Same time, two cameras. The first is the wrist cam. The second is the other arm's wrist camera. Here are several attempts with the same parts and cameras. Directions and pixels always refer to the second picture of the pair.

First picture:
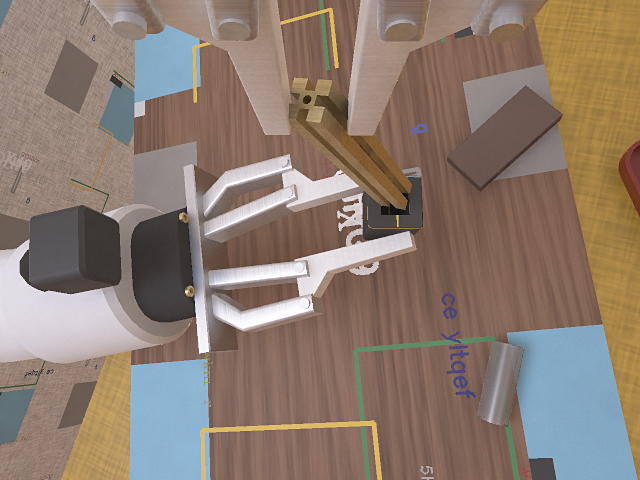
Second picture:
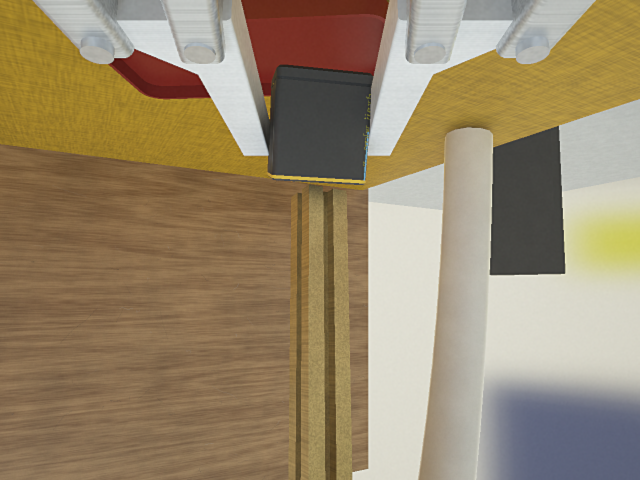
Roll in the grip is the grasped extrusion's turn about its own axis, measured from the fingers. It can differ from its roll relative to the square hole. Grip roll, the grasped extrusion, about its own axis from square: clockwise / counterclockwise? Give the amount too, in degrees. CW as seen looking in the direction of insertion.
clockwise, 17 deg
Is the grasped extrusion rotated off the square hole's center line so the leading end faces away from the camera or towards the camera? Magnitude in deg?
away, 23 deg
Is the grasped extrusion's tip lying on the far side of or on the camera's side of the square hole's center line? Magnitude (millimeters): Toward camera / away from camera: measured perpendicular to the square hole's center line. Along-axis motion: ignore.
far side, 0.1 mm
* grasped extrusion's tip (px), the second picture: (318, 194)

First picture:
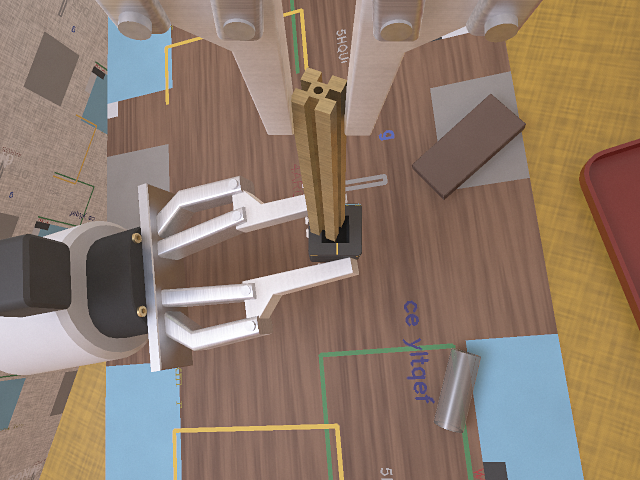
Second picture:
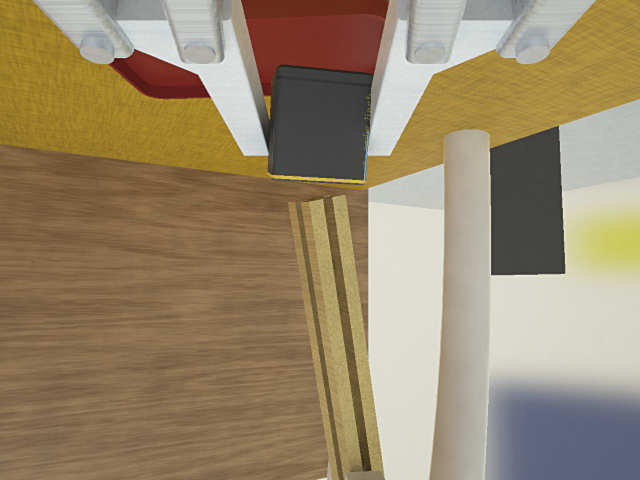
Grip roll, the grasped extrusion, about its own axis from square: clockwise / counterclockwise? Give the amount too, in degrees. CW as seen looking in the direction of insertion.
clockwise, 23 deg
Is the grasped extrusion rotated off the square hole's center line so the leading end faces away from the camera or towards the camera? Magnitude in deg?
away, 1 deg
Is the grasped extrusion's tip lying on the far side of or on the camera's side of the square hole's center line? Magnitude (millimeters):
camera's side, 2.9 mm
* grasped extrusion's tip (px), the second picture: (316, 198)

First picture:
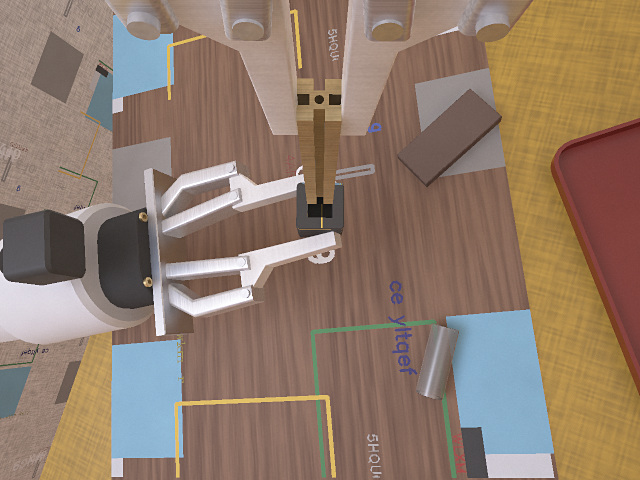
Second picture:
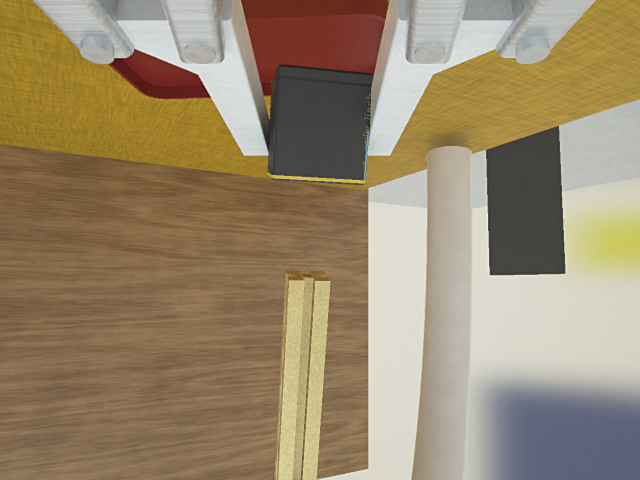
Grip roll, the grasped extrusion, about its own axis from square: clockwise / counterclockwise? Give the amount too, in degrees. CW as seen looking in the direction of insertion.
0 deg
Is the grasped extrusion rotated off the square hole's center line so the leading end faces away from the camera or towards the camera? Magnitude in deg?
0 deg
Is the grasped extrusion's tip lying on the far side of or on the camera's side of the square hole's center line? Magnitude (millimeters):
0.0 mm
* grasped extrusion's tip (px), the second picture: (307, 275)

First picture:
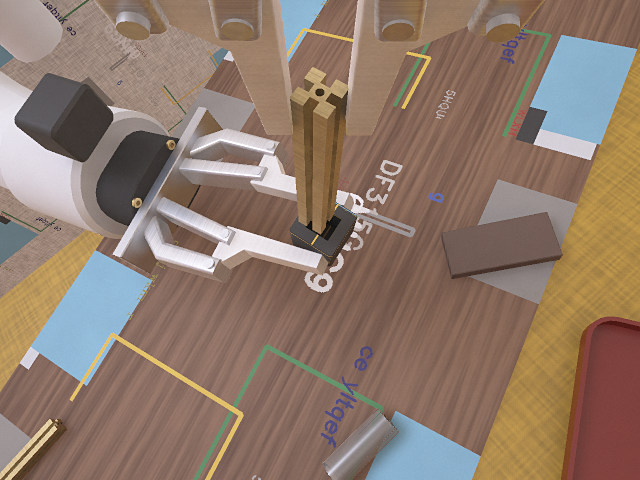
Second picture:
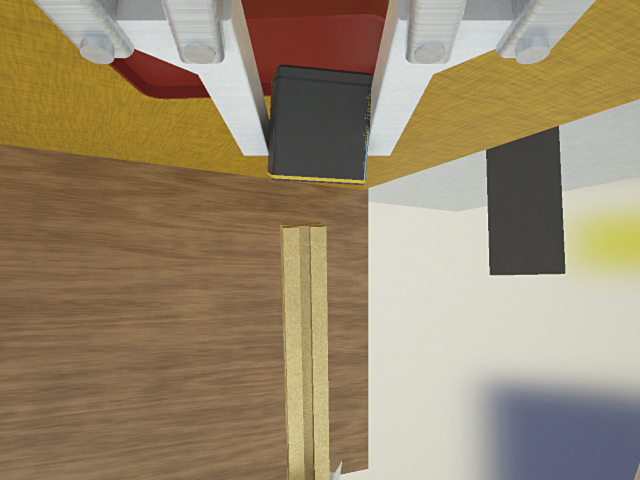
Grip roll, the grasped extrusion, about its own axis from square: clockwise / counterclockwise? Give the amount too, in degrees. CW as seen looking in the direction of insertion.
clockwise, 31 deg
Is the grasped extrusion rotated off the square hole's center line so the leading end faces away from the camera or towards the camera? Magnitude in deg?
away, 1 deg
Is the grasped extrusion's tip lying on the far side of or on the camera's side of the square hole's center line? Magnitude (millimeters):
camera's side, 2.3 mm
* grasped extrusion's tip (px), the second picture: (302, 224)

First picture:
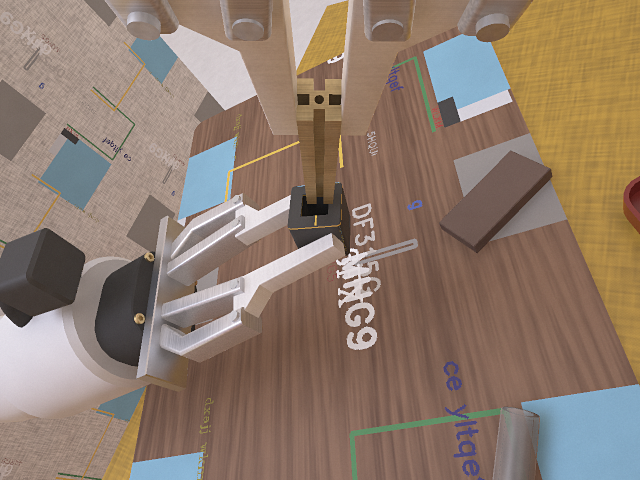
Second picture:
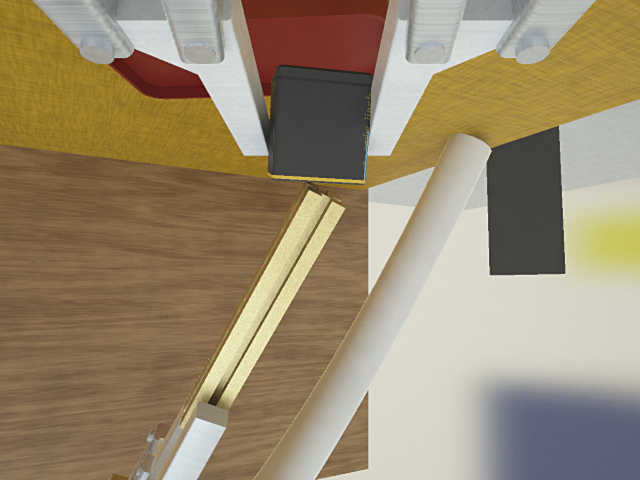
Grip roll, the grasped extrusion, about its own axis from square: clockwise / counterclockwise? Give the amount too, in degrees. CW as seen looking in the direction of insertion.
0 deg
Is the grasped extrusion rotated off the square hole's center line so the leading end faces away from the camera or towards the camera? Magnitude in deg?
towards, 9 deg
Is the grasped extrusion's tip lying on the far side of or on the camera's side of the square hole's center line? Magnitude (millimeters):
far side, 3.1 mm
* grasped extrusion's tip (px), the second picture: (325, 193)
